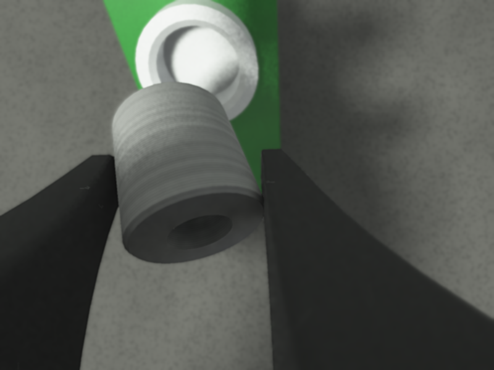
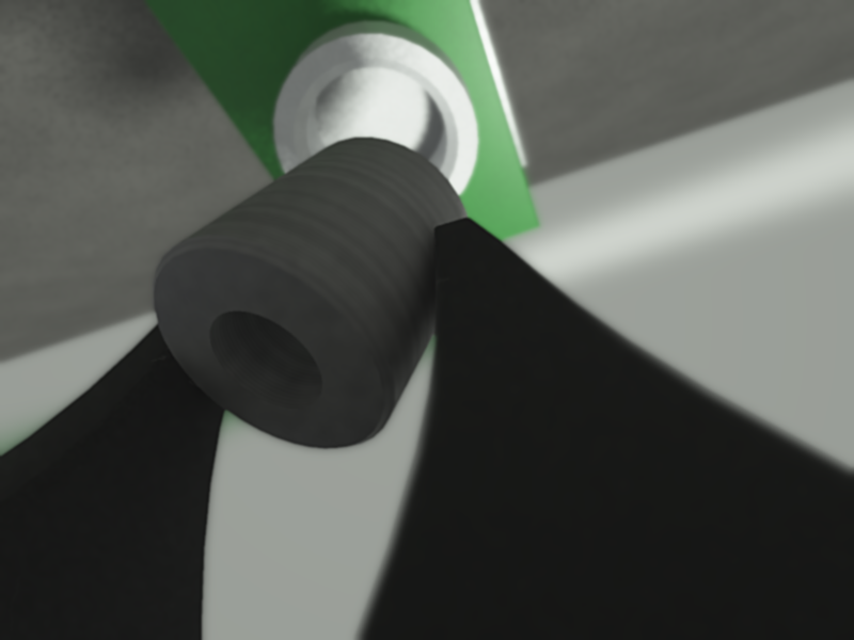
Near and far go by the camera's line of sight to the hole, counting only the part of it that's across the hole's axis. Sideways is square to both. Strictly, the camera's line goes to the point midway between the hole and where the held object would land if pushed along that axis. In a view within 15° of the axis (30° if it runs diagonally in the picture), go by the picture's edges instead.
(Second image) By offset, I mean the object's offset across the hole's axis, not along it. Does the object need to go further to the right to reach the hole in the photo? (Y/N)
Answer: N

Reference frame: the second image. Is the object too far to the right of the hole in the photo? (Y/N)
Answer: Y

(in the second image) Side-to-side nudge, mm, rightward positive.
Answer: -2.0 mm

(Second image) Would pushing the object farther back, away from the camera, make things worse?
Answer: No

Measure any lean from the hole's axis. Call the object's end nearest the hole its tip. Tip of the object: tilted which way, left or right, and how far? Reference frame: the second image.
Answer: 21.0° to the right

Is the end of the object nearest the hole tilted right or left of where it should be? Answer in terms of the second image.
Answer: right

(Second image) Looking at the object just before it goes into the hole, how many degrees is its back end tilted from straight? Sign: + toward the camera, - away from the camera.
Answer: +2.0°

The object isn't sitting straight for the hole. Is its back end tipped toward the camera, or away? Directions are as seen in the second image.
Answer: Toward
